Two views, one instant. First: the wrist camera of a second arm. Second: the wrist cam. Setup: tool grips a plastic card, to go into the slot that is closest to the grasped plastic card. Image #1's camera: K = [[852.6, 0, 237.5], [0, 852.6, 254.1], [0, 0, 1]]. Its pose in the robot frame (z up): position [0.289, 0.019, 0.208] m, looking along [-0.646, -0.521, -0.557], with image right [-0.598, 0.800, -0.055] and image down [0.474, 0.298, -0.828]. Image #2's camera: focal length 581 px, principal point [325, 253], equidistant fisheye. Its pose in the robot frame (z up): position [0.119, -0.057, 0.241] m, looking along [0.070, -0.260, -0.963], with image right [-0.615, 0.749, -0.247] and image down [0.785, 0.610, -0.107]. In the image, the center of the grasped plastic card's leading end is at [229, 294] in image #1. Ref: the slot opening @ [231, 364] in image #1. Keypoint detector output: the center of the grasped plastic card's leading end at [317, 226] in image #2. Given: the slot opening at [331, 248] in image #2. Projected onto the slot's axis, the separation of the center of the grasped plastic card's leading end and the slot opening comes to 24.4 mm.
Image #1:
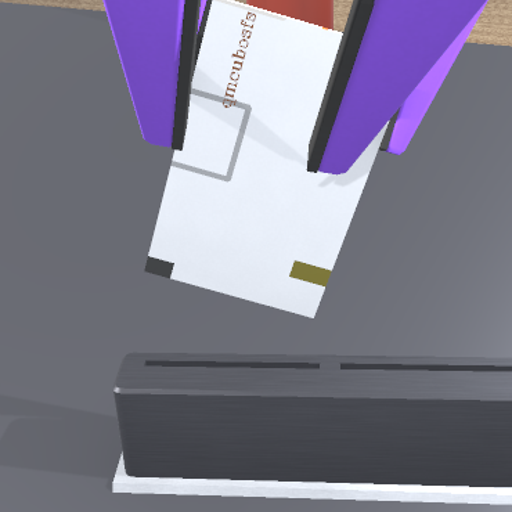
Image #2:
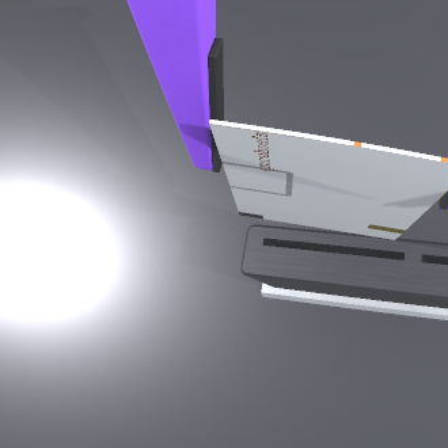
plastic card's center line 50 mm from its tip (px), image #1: [275, 149]
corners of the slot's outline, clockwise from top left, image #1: [145, 360], [320, 363], [319, 368], [143, 366]
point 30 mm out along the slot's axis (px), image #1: [226, 283]
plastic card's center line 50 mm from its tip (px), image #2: [329, 188]
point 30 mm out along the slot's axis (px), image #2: [311, 231]
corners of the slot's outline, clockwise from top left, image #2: [263, 237], [405, 252], [404, 260], [262, 245]
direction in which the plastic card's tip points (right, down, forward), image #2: [-0.07, 0.15, 0.99]
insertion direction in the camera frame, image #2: [0.24, 0.19, 0.95]
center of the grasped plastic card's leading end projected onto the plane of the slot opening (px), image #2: [333, 241]
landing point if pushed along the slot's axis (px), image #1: [233, 359]
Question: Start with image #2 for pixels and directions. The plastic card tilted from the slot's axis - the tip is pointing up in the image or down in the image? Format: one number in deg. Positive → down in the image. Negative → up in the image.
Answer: -3
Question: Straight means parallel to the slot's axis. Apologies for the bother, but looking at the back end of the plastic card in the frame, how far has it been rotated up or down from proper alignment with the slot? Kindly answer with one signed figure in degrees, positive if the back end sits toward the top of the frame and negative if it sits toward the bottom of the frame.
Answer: -3°
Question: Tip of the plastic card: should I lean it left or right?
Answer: Right.
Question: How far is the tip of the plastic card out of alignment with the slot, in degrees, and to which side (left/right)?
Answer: 18 degrees, left
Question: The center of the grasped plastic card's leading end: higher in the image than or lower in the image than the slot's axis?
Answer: higher
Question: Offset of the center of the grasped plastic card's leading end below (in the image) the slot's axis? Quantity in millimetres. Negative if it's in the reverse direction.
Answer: -3
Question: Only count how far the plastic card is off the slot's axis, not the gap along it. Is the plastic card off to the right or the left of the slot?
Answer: It's off to the right.
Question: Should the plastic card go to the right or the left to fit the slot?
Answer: It should go to the left.
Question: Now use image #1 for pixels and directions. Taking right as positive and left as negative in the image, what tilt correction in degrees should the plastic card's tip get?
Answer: 18°
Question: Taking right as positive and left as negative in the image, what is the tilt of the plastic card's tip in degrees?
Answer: -18°
